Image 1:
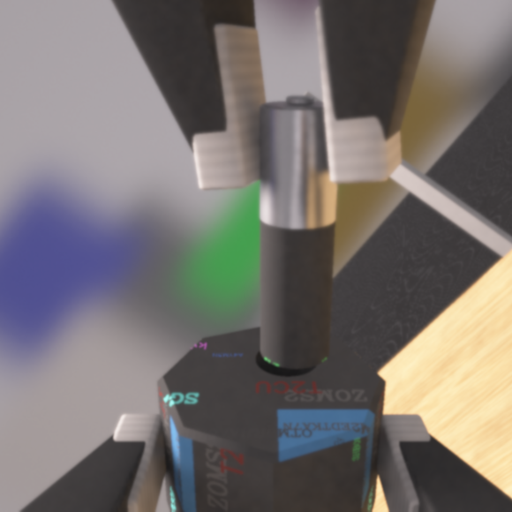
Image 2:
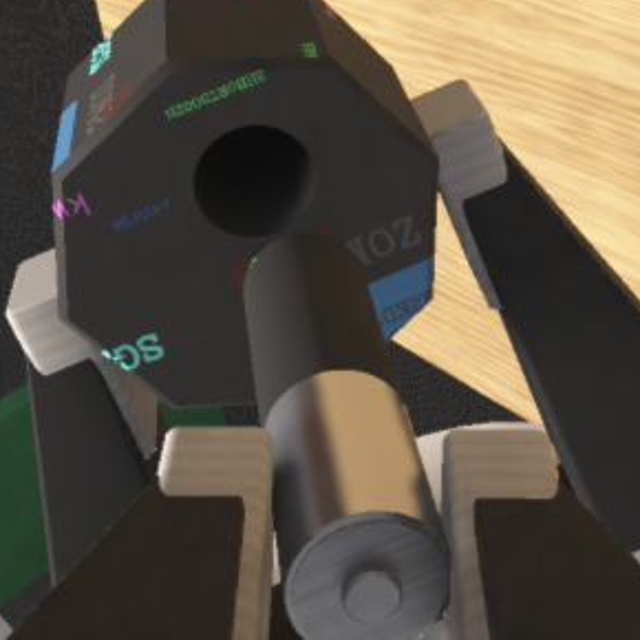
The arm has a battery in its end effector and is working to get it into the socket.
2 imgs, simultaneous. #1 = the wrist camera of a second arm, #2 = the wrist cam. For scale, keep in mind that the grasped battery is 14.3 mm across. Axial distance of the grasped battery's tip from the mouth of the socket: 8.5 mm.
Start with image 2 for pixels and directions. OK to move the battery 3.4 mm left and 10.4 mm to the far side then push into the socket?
No. That move goes the wrong way. Shift the battery 3.4 mm left and 10.4 mm to the near side. Then guide it straight in.
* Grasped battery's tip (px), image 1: [294, 351]
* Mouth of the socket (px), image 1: [286, 358]
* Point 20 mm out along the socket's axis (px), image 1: [288, 279]
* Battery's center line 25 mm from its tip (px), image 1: [297, 237]
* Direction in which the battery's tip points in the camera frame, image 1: [0.00, 0.94, 0.34]
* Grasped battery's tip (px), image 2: [304, 286]
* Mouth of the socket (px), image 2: [254, 181]
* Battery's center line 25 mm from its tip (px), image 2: [331, 410]
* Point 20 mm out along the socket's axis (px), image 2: [268, 260]
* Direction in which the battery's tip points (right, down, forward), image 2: [-0.13, -0.27, 0.95]
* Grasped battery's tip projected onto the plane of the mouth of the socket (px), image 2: [296, 252]
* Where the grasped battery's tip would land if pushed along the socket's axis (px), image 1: [294, 386]
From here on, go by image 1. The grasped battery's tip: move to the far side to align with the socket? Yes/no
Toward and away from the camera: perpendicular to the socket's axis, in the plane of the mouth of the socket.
Yes
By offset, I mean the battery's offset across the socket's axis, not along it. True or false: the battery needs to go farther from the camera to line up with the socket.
True
